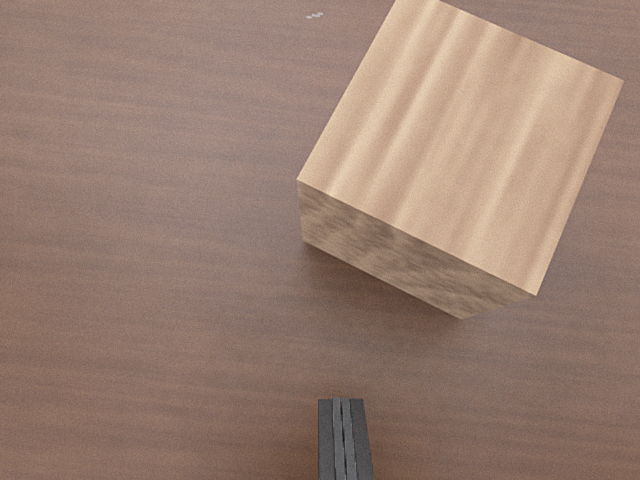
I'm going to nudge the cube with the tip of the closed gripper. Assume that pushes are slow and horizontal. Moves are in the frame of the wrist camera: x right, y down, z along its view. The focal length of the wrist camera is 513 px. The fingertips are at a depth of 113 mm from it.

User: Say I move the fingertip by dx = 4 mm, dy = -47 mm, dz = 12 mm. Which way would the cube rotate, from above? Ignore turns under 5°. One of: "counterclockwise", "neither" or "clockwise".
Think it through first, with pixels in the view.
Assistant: The push goes from [340, 424] to [355, 212].
In the view, it goes mostly up.
The center of mass is at [436, 173]. Projected to the push's height, it's at [424, 193].
The push's line passes left of the center of mass.
Pushing up, left of the center of mass, turns it clockwise.
Answer: clockwise
